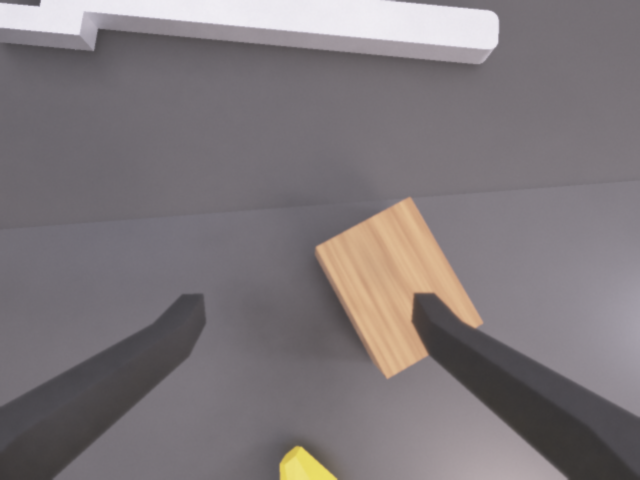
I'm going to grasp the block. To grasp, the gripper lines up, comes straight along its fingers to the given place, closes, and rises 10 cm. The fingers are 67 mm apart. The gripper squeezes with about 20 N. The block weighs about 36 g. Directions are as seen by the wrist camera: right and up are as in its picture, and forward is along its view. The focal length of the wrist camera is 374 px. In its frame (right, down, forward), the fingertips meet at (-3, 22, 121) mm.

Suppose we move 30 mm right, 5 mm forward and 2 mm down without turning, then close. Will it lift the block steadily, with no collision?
No

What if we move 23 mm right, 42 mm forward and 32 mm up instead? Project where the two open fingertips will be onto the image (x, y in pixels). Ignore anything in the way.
(287, 216) and (440, 216)

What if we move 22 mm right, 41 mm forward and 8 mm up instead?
(286, 272) and (440, 272)

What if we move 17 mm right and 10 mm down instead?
(258, 340) and (465, 338)

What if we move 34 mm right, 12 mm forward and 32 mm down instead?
(312, 392) and (499, 390)
